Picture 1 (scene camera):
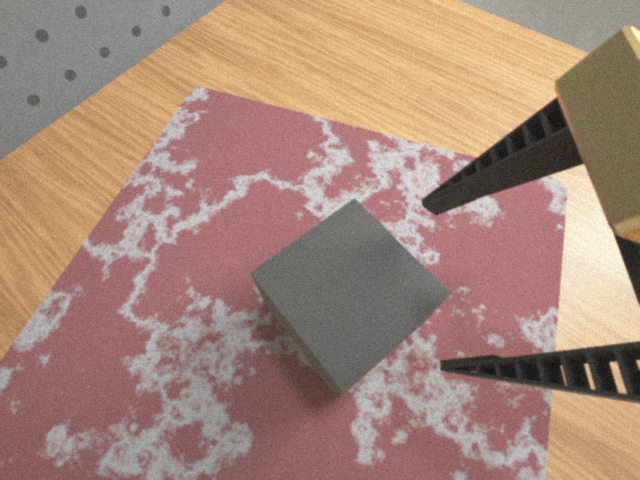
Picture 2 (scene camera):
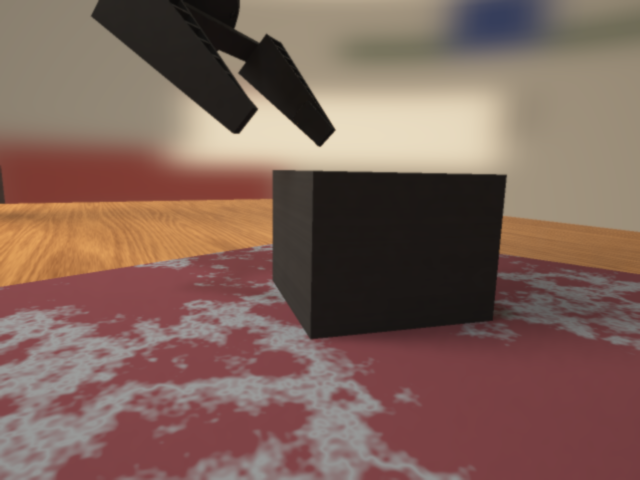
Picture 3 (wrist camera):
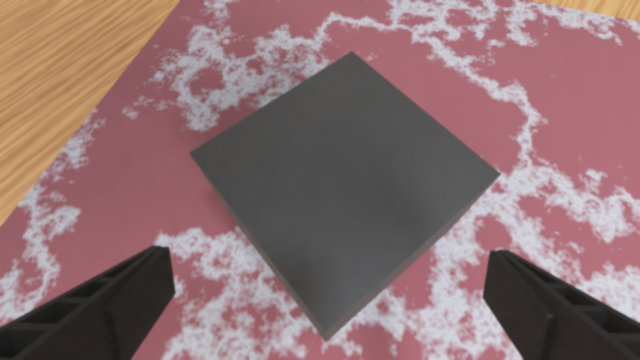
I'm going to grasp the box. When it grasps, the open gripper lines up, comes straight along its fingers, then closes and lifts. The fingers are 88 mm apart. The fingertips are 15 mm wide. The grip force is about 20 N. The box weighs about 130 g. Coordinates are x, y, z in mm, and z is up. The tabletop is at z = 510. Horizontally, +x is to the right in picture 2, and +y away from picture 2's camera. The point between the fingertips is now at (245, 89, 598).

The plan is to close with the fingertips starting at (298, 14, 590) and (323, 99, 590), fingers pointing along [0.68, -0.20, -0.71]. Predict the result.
The fingers miss it, and close on air.
